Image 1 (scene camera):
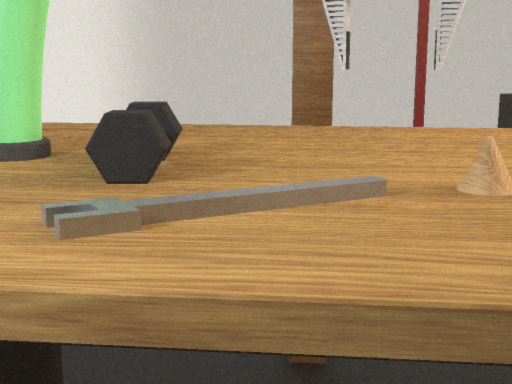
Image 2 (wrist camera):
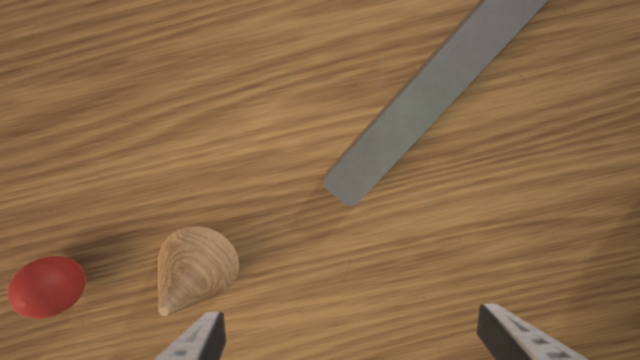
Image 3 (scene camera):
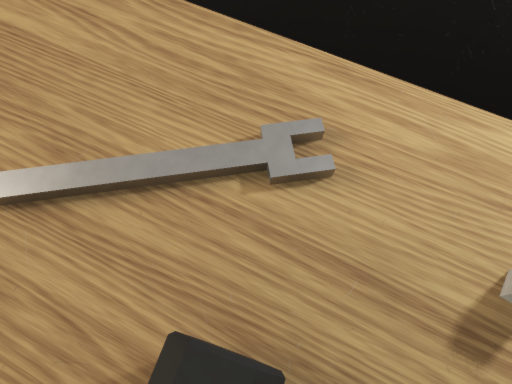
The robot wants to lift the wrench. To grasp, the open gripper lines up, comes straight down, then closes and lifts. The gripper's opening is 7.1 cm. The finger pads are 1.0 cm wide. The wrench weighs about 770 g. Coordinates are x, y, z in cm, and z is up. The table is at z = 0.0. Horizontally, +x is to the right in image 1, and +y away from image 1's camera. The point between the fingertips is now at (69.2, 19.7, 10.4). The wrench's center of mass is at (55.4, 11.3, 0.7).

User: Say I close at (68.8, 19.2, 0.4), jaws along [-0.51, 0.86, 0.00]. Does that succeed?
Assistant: No
